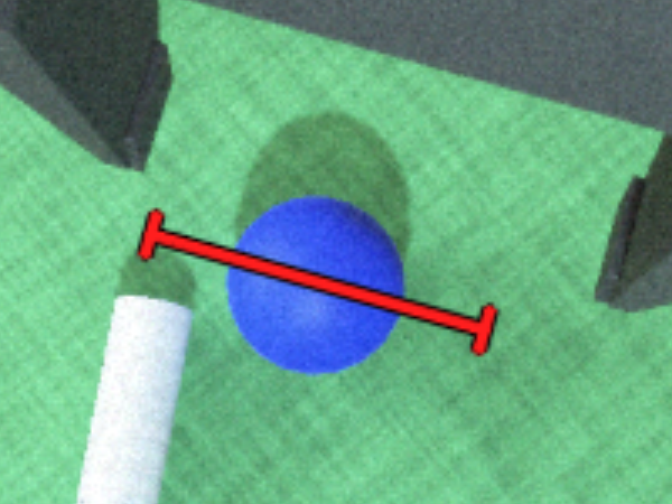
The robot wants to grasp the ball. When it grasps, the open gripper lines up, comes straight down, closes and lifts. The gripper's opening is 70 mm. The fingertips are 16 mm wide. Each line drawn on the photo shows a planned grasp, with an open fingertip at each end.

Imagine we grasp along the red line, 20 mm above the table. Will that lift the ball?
Yes.
